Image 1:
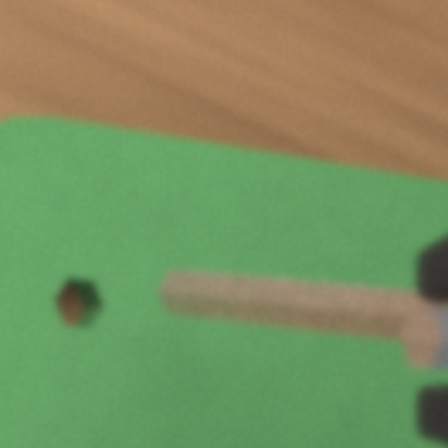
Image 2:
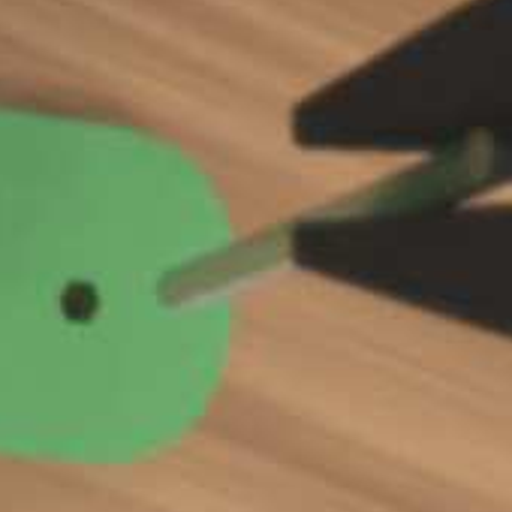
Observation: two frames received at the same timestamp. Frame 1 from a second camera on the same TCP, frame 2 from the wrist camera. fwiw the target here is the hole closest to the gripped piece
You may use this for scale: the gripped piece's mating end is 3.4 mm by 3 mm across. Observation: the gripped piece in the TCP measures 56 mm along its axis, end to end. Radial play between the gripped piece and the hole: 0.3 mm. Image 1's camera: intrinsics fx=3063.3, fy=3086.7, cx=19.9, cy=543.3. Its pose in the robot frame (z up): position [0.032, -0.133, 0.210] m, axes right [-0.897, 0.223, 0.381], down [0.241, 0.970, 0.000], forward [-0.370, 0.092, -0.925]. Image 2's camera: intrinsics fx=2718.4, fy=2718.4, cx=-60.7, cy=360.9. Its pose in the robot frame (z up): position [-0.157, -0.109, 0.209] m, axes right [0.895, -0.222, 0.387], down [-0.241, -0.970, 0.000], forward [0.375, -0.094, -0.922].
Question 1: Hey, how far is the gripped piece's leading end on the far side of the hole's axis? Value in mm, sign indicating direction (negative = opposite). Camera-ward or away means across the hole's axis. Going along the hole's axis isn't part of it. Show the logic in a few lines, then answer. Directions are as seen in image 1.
Image 1: tip at (177, 292), hole at (79, 303)
Image 2: tip at (173, 291), hole at (79, 301)
Let g be the gap along the axis, d the offset away from image 1's camera, and s the offset downward in image 1
s ≈ 0.5 mm
In image 1 it looks 6.7 mm out along the axis: 0.4 g + 0.91 d = 6.7
In image 2 it looks 7.3 mm out along the axis: 0.43 g - 0.89 d - 0.13 s = 7.3
Solving: g = 16.9 mm, d = -0.1 mm
So: -0.1
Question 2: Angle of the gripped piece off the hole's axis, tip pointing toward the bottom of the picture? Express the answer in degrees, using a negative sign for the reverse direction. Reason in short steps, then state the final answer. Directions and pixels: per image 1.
Tip at (177, 292)
30 mm back along its center line: (440, 318)
If it were straight, that would be at (394, 253)
The difference has a component of 72.5 px toward the bottom of the picture
At about 17.0 px/mm, that's 72.5 / 17.0 = 4.3 mm
Its rear end leans asin(4.3 / 30) = 8° that way, so its tip points toward the top of the picture
So: -8
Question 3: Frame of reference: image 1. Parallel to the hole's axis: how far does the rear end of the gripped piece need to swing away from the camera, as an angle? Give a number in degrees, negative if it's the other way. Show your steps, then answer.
Tip at (177, 292)
30 mm back along its center line: (440, 318)
If it were straight, that would be at (394, 253)
The difference has a component of 37.5 px further from the camera
At about 14.73 px/mm, that's 37.5 / 14.73 = 2.5 mm
Its rear end leans asin(2.5 / 30) = 5° that way, so its tip points nearer to the camera
So: -5
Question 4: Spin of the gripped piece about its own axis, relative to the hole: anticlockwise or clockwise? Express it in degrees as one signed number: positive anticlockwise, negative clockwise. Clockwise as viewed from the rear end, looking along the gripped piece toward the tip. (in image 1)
+6
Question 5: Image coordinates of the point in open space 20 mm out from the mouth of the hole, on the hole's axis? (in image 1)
(197, 281)
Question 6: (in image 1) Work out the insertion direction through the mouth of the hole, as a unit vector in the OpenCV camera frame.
[-0.38, 0.00, 0.92]
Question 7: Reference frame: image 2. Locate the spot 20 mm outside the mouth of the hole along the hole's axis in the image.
(192, 296)
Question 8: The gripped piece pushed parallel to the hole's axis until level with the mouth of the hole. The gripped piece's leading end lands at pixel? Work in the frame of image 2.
(79, 295)
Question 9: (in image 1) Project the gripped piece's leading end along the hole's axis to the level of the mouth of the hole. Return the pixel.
(79, 309)
